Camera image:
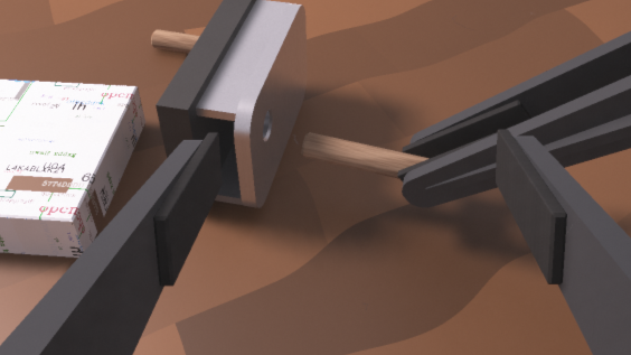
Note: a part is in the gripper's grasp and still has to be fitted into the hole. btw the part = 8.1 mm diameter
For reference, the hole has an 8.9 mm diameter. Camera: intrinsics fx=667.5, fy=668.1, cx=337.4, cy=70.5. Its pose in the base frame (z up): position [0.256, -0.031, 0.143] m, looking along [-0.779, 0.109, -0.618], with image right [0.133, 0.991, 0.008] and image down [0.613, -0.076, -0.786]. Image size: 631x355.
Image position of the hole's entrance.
x=267, y=124
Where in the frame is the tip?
x=304, y=144
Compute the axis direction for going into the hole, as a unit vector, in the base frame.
[-0.33, -0.94, 0.00]
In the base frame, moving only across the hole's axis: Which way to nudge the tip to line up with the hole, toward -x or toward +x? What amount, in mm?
0.1 mm -x
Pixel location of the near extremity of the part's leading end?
x=302, y=144
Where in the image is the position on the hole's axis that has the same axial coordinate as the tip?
x=304, y=130
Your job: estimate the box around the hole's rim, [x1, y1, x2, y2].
[263, 110, 271, 138]
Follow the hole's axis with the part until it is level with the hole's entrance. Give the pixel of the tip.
x=268, y=138
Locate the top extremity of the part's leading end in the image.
x=306, y=134
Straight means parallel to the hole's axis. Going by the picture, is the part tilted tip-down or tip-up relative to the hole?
tip-up
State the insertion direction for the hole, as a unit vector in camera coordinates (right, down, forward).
[-0.98, -0.13, 0.15]
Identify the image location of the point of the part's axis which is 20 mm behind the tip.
x=366, y=157
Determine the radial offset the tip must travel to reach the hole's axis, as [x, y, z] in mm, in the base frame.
[-0.1, 0.0, 6.0]
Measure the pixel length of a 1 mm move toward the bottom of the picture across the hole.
3.2
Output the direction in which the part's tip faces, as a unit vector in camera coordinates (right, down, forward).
[-0.97, -0.20, 0.14]
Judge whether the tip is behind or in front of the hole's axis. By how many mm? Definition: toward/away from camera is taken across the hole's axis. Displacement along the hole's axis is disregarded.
4.2 mm behind
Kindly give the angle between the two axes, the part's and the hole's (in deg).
4
